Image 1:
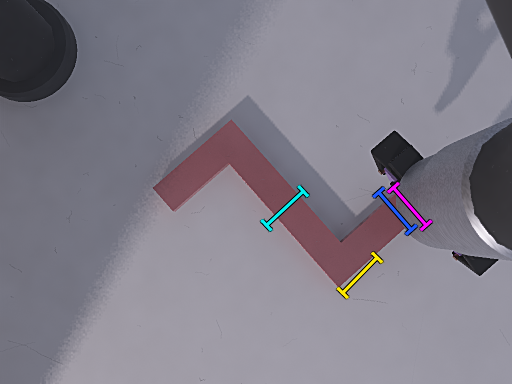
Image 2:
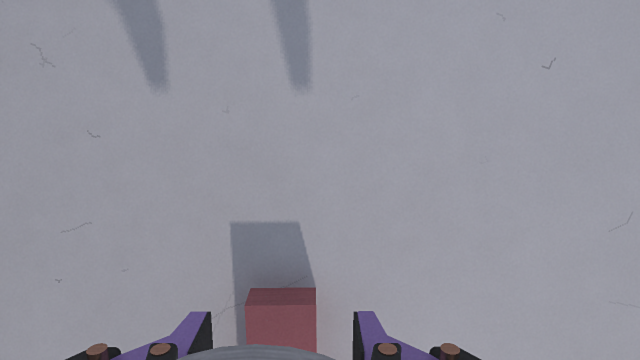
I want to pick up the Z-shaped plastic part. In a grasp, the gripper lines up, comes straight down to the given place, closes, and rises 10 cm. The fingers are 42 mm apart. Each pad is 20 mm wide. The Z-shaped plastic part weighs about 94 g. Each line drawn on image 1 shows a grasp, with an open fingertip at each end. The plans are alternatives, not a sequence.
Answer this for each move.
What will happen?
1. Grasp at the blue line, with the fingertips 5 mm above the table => It's held firmly, and lifts cleanly.
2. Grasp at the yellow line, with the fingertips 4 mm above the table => A finger hits the Z-shaped plastic part on the way in.
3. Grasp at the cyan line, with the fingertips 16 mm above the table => The fingers miss it, and close on air.
